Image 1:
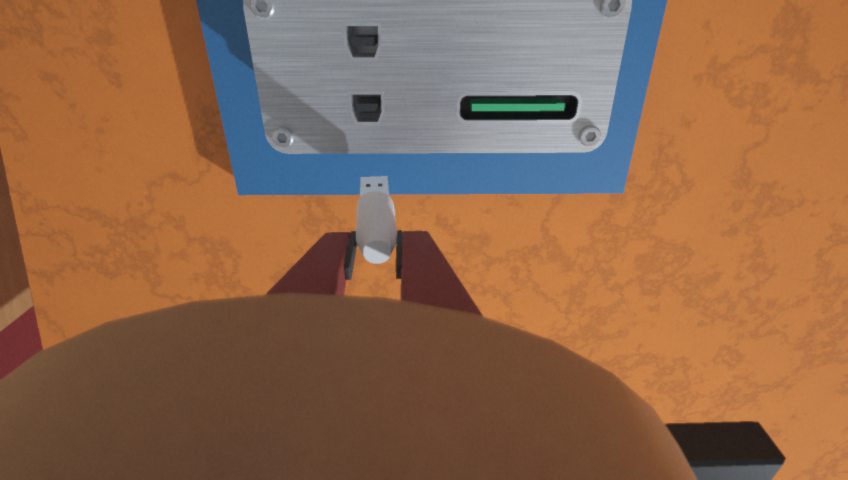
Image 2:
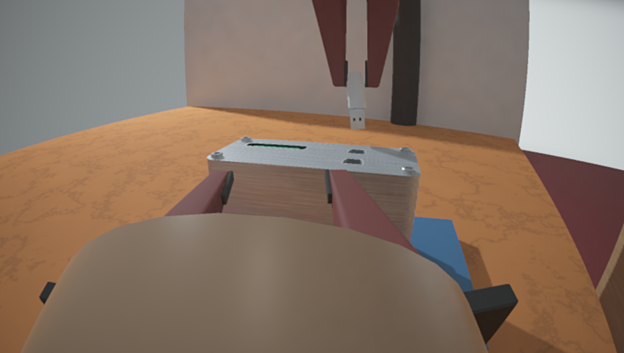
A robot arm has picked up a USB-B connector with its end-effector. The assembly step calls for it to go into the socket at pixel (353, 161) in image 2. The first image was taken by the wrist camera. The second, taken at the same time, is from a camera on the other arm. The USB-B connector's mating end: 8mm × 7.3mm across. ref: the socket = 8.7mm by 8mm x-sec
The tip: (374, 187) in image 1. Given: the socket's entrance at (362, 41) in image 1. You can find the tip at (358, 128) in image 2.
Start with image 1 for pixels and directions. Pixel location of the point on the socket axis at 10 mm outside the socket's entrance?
(358, 45)

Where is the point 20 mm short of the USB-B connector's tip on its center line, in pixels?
(376, 222)

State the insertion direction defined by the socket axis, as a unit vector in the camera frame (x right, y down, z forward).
[-0.01, -0.48, 0.88]

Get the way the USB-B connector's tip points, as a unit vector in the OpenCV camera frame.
[-0.11, -0.57, 0.81]

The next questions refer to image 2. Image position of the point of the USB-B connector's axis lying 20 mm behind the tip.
(356, 94)

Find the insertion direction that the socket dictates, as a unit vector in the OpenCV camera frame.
[-0.01, 0.94, 0.34]

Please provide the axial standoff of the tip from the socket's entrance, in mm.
7.9

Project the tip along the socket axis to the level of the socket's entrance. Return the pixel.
(357, 142)

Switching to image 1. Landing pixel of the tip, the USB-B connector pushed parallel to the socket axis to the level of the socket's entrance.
(376, 177)

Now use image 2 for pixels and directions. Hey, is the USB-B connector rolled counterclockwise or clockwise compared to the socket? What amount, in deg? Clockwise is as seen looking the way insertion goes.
0 deg

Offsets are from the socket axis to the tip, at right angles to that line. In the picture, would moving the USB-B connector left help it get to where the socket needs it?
Yes

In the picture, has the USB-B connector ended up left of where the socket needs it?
No

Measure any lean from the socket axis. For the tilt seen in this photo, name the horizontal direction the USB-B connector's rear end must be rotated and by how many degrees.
Right, 5°

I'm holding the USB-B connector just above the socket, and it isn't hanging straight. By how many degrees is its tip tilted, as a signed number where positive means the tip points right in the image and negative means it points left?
5°

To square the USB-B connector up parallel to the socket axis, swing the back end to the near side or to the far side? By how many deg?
7 deg to the near side

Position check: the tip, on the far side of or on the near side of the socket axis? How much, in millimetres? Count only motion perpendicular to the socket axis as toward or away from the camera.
39.7 mm to the far side
